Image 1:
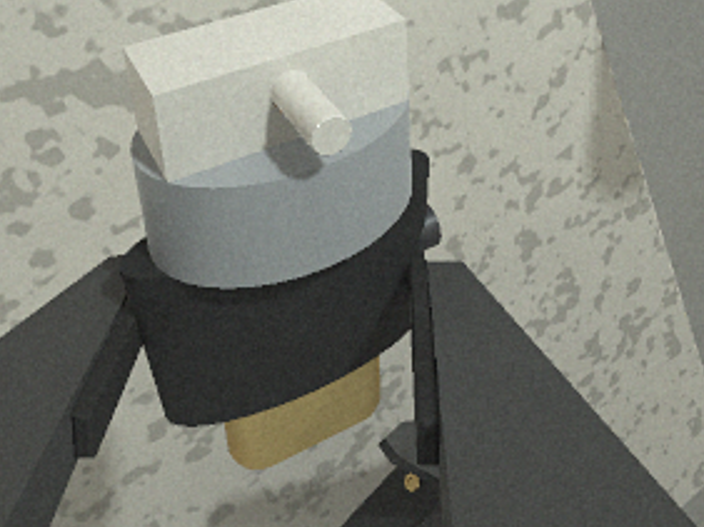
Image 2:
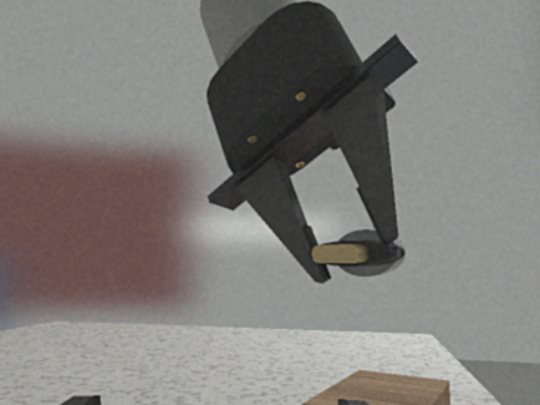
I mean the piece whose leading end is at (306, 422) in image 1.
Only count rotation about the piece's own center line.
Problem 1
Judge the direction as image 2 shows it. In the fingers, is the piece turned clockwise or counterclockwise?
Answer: clockwise
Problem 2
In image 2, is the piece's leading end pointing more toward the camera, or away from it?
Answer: toward
